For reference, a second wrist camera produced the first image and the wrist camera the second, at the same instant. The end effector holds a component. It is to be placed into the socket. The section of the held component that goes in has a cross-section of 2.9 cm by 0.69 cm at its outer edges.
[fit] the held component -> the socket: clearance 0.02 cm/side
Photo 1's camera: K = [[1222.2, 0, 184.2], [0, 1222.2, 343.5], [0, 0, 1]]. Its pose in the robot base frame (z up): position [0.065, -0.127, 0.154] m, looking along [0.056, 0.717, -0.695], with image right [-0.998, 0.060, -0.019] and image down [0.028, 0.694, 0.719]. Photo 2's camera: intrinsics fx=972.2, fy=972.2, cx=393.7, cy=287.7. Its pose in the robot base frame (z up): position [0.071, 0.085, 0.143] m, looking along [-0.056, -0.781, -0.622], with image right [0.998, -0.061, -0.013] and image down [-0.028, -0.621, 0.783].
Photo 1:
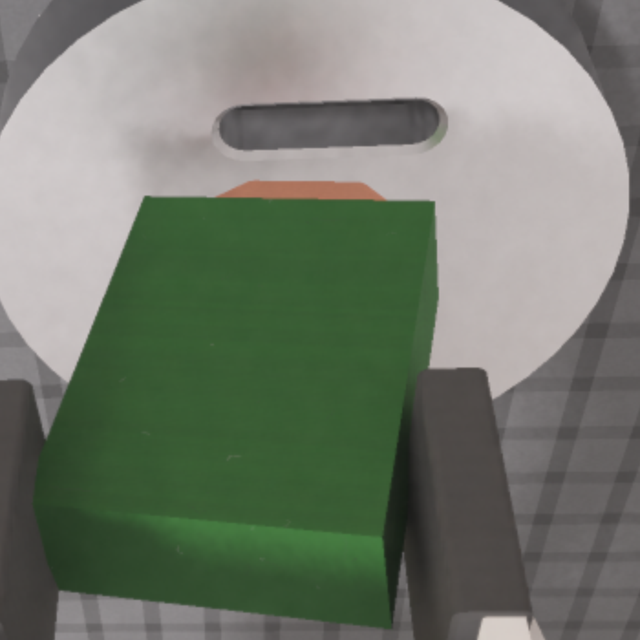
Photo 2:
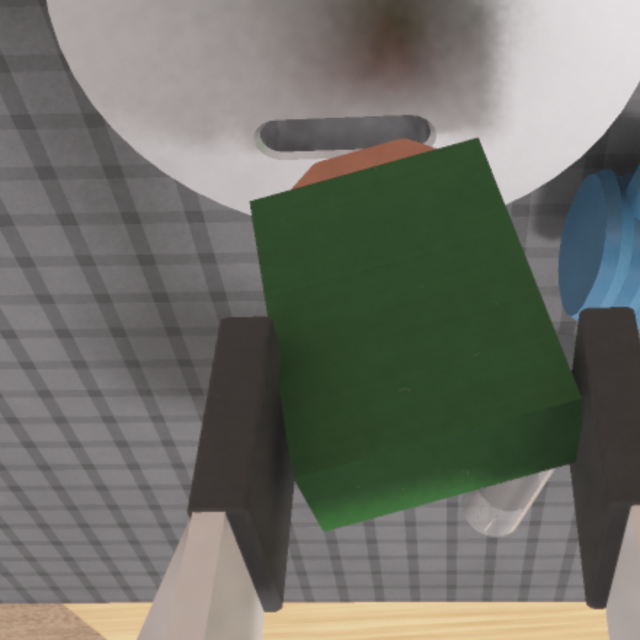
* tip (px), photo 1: [306, 193]
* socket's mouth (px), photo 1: [329, 129]
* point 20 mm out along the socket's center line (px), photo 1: [339, 227]
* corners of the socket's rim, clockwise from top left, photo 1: [219, 111], [441, 102], [436, 148], [221, 156]
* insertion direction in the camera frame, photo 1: [0.02, -0.72, 0.69]
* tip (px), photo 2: [361, 159]
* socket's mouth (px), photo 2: [344, 138]
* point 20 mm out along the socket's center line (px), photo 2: [339, 224]
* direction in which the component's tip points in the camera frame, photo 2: [-0.20, -0.75, 0.63]
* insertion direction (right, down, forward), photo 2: [0.01, -0.78, 0.62]
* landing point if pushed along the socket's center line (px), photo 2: [363, 122]
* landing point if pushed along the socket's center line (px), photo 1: [302, 151]

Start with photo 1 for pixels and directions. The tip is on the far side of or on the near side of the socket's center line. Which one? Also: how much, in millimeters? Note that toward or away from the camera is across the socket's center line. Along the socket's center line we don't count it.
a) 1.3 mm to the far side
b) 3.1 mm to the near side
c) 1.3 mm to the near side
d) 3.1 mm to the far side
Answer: d

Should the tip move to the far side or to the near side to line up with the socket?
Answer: near side

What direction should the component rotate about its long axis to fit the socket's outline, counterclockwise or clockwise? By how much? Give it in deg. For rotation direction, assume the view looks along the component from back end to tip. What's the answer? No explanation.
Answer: 7° clockwise

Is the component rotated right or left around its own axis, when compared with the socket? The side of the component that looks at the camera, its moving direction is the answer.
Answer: left

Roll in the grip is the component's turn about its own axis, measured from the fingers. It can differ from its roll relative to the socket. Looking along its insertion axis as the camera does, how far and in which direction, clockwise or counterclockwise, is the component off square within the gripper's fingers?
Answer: It's 7° counterclockwise off square in the fingers.

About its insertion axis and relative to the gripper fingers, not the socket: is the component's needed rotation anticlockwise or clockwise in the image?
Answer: clockwise

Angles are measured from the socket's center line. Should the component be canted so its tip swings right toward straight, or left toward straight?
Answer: Left

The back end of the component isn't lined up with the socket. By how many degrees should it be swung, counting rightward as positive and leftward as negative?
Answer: +13°

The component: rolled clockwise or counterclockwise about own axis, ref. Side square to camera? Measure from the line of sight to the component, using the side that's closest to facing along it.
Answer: counterclockwise

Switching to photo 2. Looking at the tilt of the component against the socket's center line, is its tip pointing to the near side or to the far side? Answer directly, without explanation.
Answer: far side

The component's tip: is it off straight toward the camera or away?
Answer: Away, by 2°.
